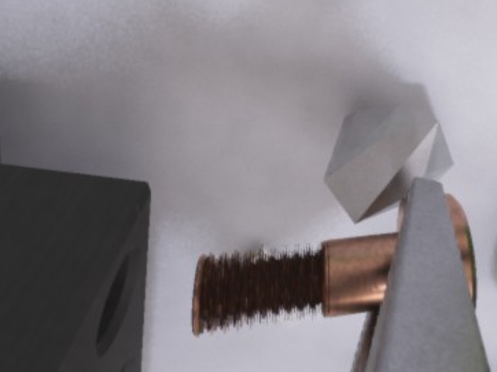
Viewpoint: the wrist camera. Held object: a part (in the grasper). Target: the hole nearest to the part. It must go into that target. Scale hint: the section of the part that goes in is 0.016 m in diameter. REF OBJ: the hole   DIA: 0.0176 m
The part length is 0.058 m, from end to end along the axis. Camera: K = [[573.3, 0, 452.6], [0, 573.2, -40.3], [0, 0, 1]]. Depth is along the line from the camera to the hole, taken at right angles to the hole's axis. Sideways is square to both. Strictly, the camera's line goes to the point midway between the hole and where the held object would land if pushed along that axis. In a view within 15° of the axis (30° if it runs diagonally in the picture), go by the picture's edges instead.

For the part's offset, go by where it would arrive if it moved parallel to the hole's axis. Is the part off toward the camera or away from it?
toward
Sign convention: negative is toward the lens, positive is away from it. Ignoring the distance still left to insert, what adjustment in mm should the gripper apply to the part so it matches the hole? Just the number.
8.3
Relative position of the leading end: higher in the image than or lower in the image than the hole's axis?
higher
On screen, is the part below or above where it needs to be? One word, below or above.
above
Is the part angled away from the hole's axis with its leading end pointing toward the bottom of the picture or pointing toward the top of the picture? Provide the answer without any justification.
down
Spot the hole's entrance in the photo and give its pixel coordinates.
(119, 298)
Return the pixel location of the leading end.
(197, 294)
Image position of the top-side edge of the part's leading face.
(200, 256)
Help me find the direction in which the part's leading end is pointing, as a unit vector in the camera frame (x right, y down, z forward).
[-0.96, -0.02, -0.27]
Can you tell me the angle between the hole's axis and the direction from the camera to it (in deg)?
77
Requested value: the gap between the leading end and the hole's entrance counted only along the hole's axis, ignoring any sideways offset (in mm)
16.7
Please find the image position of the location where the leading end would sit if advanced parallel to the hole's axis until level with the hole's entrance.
(114, 286)
